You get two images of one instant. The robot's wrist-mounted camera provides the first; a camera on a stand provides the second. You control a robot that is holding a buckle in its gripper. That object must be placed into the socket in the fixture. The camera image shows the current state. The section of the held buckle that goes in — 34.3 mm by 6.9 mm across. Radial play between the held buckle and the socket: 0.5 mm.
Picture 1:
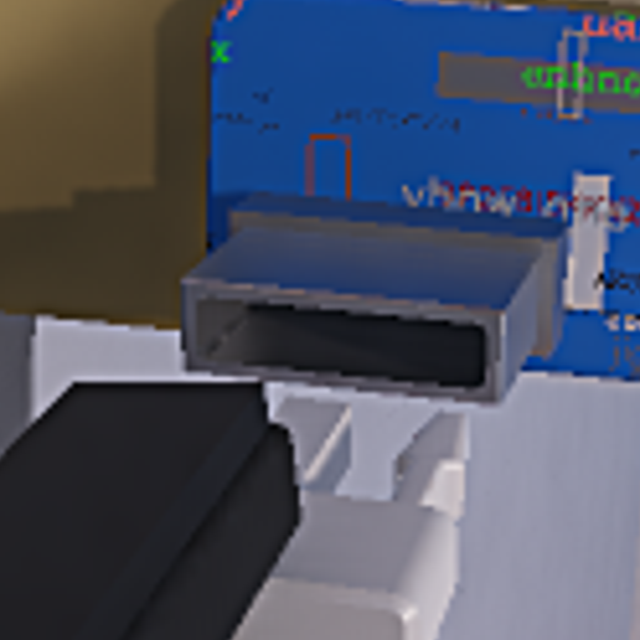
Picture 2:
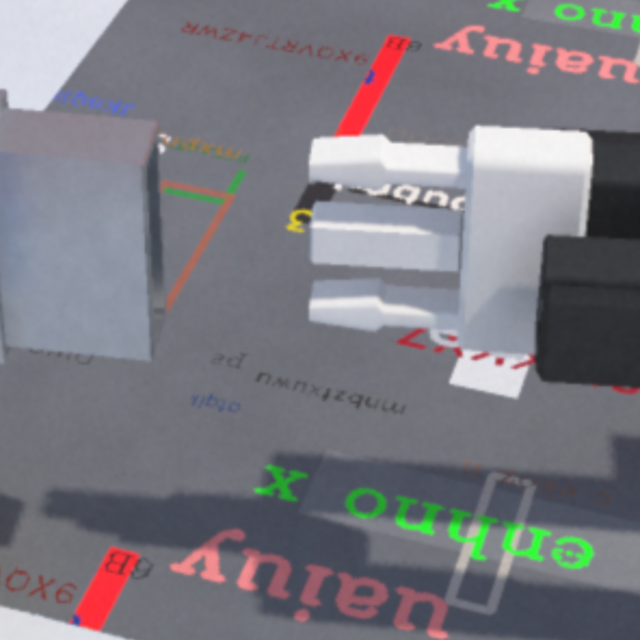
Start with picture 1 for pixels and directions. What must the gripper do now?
Tilt the buckle's back end 2° up in the image, pivoting on its leading end. Move the buckle 4.8 mm left and 1.2 mm up in the image. Then push it straight in.
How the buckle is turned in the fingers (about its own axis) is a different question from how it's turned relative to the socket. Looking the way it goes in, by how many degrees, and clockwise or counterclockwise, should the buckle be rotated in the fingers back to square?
It should be rotated 7° counterclockwise back to square.
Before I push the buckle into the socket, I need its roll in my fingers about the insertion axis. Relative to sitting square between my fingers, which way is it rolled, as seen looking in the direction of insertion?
Clockwise
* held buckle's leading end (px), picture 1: (320, 428)
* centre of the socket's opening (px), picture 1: (337, 342)
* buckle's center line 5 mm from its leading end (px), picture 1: (307, 447)
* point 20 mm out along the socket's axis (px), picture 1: (288, 401)
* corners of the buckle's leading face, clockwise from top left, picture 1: (179, 380), (467, 414), (465, 475), (180, 441)
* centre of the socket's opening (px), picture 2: (156, 244)
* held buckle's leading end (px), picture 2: (311, 231)
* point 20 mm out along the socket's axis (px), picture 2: (281, 256)
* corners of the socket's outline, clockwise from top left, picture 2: (156, 137), (164, 313), (155, 345), (146, 167)
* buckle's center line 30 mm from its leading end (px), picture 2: (505, 243)
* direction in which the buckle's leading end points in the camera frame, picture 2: [-0.99, -0.06, 0.09]
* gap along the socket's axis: 24.7 mm
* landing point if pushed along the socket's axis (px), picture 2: (155, 216)
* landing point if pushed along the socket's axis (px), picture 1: (378, 352)
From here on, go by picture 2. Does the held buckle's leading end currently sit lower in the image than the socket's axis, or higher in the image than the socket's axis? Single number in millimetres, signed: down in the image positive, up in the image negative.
-4.3
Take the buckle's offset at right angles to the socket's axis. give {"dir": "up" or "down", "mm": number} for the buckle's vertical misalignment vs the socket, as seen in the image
{"dir": "up", "mm": 4.3}
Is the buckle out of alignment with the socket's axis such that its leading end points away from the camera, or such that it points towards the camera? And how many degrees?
towards, 1°
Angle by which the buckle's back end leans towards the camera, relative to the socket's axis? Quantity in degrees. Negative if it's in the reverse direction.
-1
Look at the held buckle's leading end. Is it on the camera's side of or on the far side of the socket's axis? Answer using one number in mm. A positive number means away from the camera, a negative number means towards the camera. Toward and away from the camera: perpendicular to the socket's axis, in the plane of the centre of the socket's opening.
-2.5
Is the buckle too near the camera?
Yes
